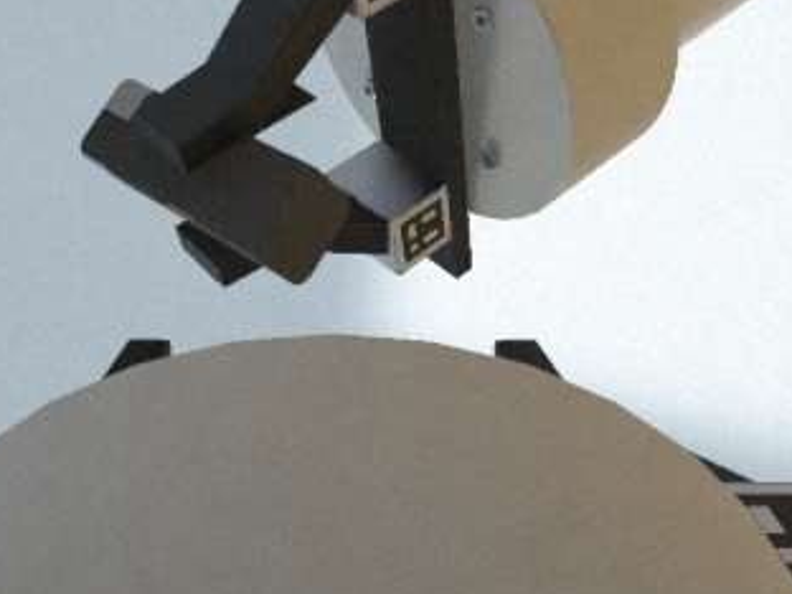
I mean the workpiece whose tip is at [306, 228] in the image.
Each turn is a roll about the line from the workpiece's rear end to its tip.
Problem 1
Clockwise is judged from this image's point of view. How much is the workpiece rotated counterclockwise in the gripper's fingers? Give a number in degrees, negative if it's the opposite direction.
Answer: 28
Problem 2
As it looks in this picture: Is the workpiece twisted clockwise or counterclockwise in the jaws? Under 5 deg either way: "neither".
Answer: counterclockwise
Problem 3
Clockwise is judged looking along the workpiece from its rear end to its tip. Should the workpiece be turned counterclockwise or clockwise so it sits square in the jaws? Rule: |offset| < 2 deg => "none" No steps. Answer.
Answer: counterclockwise
